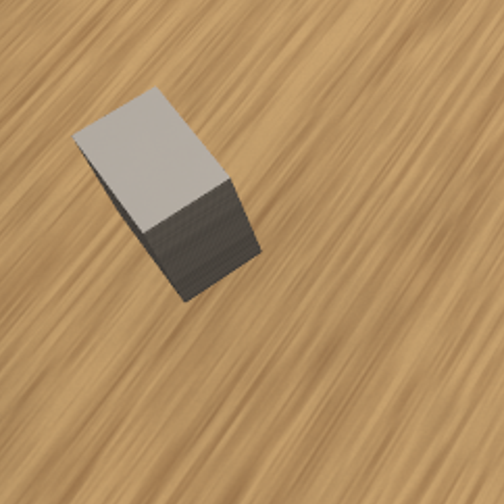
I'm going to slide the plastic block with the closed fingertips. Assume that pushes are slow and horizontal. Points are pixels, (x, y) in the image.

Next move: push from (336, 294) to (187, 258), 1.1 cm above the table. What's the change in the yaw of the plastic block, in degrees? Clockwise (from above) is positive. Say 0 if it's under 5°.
13
